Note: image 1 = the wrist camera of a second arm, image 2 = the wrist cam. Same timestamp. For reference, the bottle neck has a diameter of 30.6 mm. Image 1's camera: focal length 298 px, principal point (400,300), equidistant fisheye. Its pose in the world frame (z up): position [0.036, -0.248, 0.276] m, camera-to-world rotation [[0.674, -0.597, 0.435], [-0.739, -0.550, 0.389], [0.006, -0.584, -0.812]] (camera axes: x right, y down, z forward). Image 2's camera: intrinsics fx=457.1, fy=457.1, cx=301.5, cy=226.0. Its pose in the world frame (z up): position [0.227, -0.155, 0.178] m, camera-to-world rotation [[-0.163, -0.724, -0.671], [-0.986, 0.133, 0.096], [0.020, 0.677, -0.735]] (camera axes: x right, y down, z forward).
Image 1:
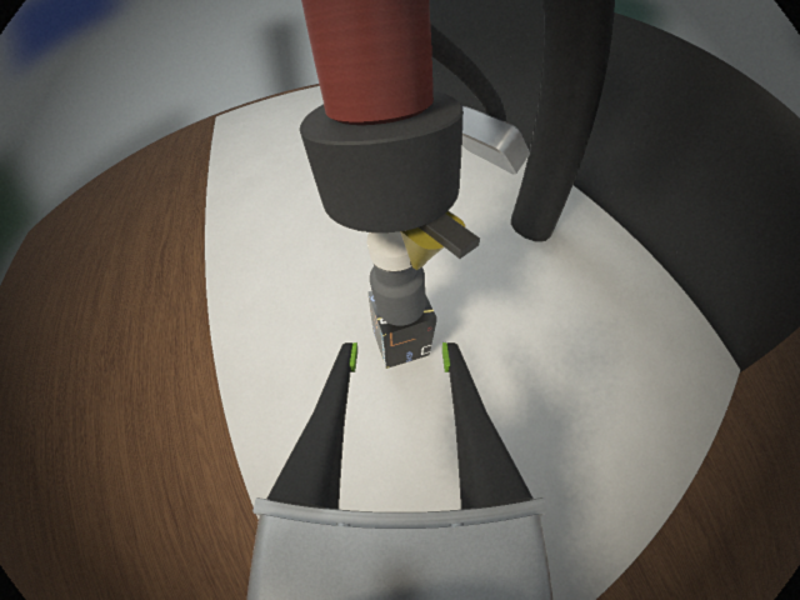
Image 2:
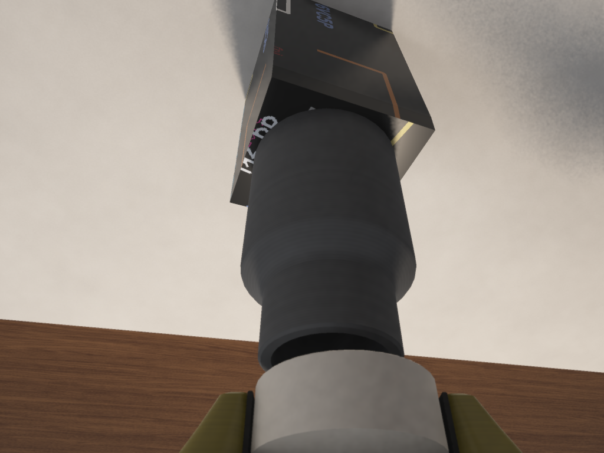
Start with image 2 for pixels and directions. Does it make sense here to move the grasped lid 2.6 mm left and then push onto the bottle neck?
Yes. It's already straight, so go ahead.
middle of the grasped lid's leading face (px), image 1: (395,251)
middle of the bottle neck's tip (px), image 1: (393,255)
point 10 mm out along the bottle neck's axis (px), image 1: (392,245)
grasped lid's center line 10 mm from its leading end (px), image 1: (394,240)
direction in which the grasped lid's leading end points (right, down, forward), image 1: [0.08, 0.56, 0.83]
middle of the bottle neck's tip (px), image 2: (330,362)
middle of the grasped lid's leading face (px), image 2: (344,391)
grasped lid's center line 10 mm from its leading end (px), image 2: (347,444)
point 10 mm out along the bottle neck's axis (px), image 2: (332,411)
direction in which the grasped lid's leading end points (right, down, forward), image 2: [0.01, -0.74, 0.67]
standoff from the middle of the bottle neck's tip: 6.2 mm
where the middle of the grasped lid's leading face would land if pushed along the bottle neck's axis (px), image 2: (343,361)
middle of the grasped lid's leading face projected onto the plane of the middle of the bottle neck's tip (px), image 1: (396,257)
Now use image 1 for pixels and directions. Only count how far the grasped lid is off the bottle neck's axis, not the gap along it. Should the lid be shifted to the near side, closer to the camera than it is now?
No
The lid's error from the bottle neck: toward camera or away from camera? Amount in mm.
Toward camera, 2.0 mm.
